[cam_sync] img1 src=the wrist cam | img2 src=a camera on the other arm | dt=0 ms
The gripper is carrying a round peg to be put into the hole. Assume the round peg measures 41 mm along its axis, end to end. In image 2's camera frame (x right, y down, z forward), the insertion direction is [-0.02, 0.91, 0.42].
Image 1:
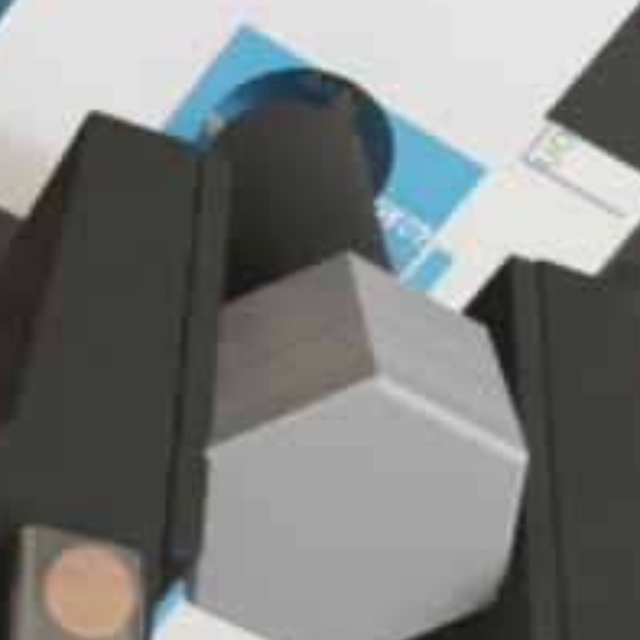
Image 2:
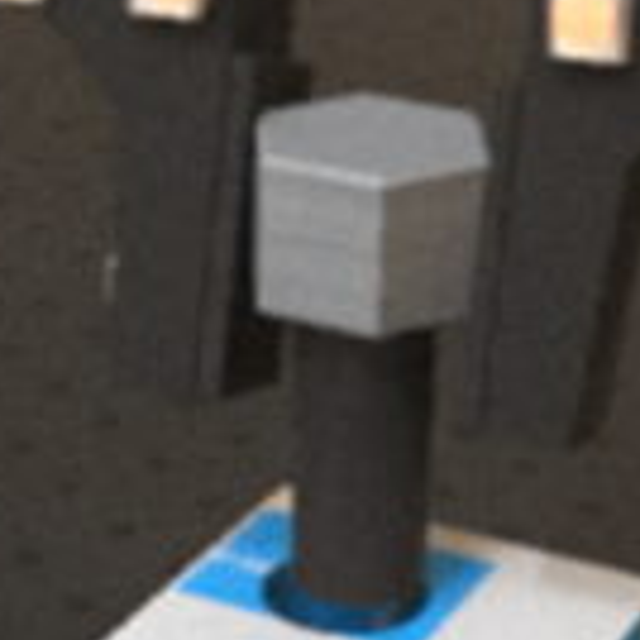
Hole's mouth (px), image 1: x=294, y=157
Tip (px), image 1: x=281, y=171
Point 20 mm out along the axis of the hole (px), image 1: x=327, y=305
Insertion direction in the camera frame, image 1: [-0.16, -0.46, 0.88]
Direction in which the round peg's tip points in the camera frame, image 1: [-0.15, -0.46, 0.88]
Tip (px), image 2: x=358, y=573
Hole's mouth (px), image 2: x=345, y=591
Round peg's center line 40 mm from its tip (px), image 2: x=372, y=147
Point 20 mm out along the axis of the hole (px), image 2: x=351, y=388
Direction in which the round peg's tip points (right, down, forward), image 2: [-0.02, 0.91, 0.42]
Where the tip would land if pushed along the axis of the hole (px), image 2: x=357, y=589
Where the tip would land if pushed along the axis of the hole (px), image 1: x=279, y=160

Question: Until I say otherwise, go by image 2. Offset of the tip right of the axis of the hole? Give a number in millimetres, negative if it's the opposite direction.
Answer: 1

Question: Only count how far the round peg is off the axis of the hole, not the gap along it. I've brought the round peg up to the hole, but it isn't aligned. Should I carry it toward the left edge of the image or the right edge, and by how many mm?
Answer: The left edge, 1 mm

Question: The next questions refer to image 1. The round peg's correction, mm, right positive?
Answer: 1 mm
